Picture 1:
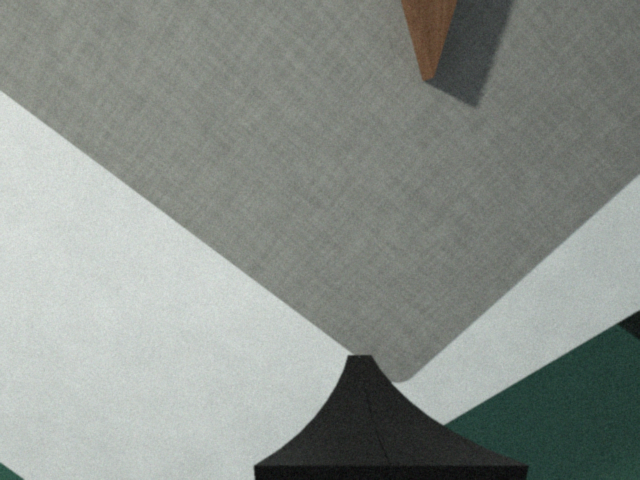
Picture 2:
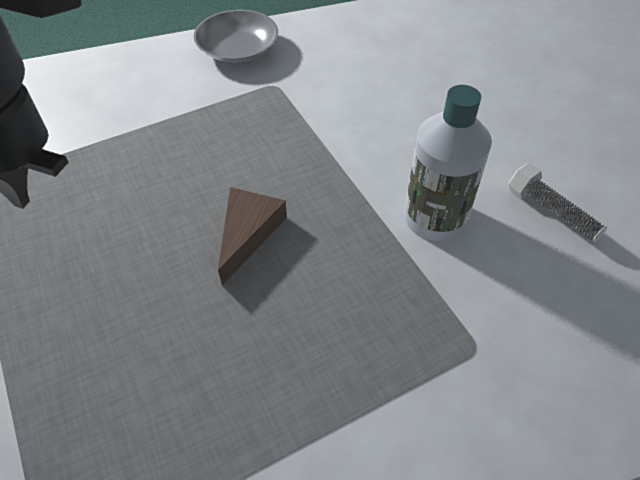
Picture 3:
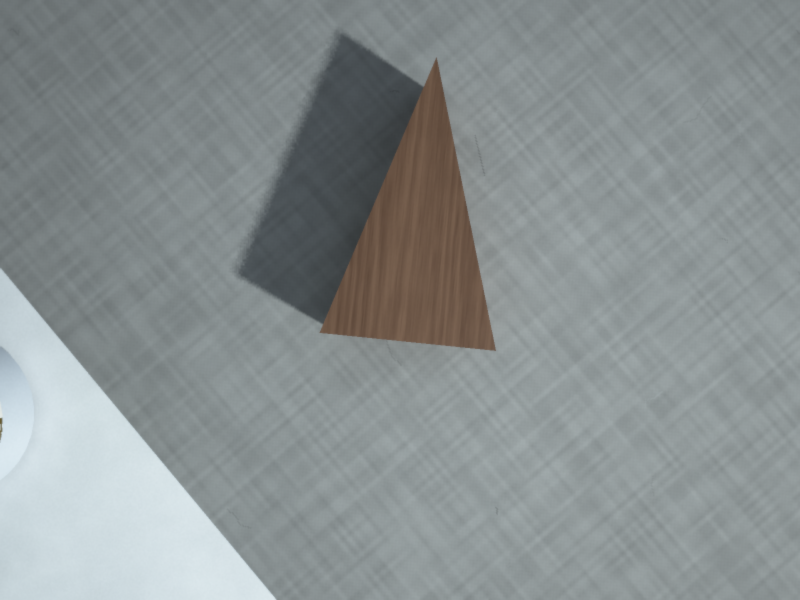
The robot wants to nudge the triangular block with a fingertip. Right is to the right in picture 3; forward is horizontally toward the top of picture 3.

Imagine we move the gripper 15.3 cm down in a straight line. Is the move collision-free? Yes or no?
Yes
